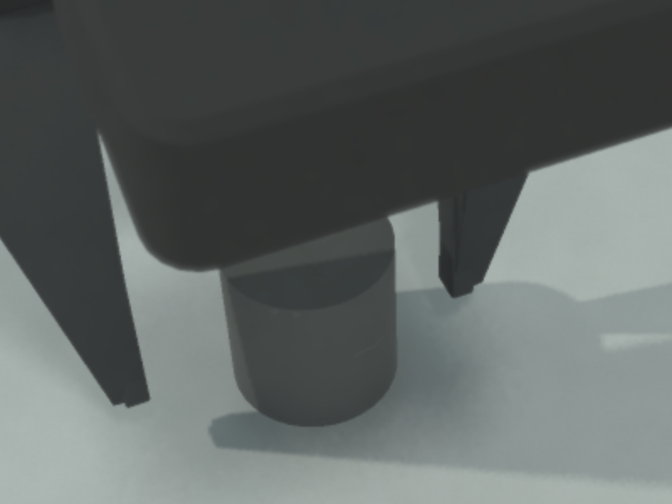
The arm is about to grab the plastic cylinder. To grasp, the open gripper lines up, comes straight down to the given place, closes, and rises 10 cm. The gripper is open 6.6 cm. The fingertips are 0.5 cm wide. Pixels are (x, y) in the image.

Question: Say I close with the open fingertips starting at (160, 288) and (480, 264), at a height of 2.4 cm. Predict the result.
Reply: It's held firmly, and lifts cleanly.
